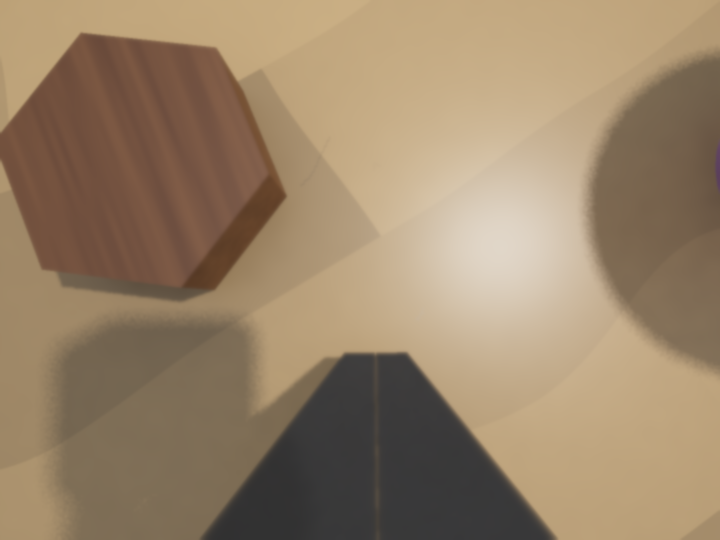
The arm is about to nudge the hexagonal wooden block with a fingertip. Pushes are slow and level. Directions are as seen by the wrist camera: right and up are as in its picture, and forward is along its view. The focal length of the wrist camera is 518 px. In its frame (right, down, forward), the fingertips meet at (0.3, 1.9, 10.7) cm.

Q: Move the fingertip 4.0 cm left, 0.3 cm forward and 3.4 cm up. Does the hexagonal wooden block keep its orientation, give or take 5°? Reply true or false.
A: true

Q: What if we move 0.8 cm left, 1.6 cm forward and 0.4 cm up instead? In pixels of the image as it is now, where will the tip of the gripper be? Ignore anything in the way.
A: (338, 333)
